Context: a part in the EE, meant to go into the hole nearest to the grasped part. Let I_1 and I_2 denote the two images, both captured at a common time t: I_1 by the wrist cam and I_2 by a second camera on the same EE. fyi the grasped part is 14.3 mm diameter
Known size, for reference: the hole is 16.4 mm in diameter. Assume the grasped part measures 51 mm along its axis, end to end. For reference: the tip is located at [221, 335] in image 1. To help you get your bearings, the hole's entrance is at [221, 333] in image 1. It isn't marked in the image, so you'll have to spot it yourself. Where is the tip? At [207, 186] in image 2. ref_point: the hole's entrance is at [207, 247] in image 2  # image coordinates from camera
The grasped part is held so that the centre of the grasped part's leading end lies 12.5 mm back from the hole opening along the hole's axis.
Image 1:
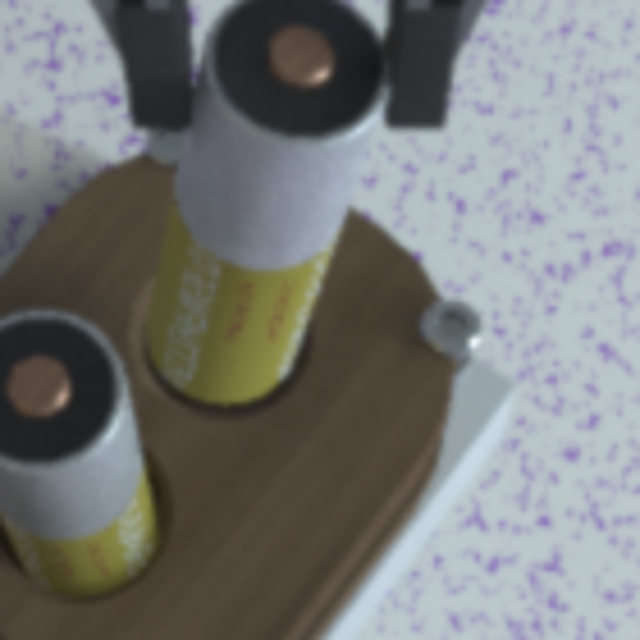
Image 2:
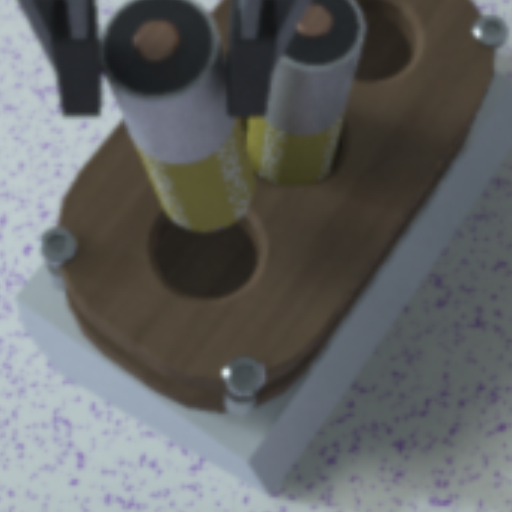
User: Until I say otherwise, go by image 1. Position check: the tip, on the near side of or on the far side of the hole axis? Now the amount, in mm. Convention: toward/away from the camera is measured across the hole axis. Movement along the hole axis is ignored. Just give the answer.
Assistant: near side, 4.9 mm
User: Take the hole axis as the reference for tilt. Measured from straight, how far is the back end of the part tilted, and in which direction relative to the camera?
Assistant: 3°, away from the camera
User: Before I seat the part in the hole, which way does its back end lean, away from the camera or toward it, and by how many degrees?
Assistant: Away from the camera, by 3 degrees.
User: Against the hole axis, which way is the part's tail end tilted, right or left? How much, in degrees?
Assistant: right, 8°
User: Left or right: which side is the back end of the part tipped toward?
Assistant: Right
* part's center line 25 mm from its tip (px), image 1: [255, 214]
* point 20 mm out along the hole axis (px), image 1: [215, 256]
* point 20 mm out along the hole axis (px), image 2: [211, 197]
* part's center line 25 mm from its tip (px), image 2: [185, 123]
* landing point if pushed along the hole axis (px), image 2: [204, 217]
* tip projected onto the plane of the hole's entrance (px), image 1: [224, 379]
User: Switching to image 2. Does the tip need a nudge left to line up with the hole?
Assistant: no
